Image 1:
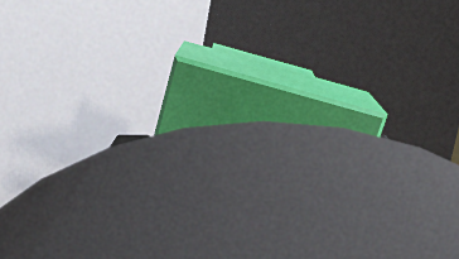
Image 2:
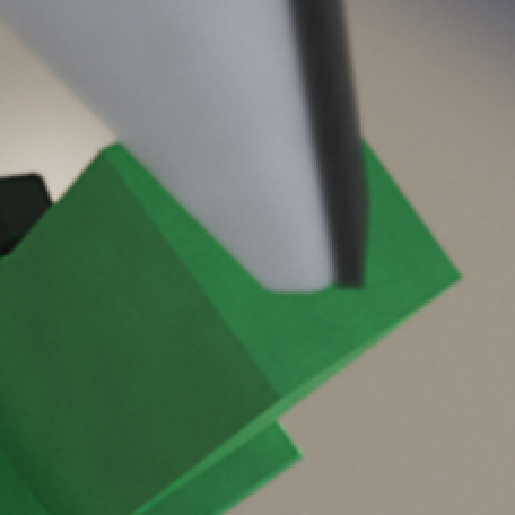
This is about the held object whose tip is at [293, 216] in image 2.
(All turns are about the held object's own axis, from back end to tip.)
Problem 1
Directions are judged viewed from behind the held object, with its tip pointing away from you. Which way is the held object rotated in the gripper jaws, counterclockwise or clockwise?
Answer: Clockwise
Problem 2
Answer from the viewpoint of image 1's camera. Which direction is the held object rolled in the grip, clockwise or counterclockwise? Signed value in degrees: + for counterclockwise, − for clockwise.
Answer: -16
